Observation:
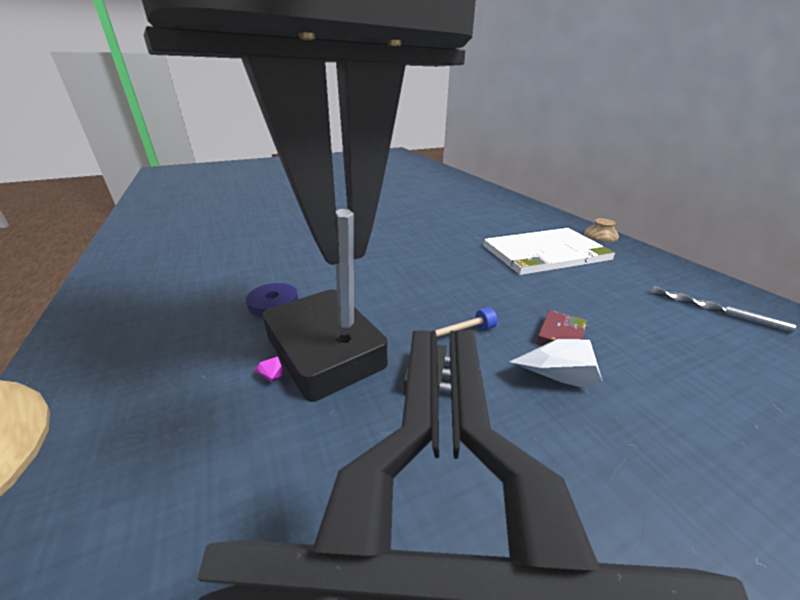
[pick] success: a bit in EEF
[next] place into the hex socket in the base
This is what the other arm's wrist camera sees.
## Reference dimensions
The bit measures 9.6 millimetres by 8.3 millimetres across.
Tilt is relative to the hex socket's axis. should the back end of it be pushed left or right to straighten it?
left
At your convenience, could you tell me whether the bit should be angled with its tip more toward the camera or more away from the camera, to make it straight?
Toward
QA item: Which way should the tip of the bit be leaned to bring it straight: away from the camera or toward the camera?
The tip should be leaned 6° toward the camera.
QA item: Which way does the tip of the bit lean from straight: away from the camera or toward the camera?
The tip leans 6° away from the camera.
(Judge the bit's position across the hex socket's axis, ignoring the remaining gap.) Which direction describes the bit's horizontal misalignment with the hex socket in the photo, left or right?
Right
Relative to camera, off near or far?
Near
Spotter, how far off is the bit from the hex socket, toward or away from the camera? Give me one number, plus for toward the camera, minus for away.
+6 mm
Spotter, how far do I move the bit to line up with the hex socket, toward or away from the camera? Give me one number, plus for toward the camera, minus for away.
-6 mm
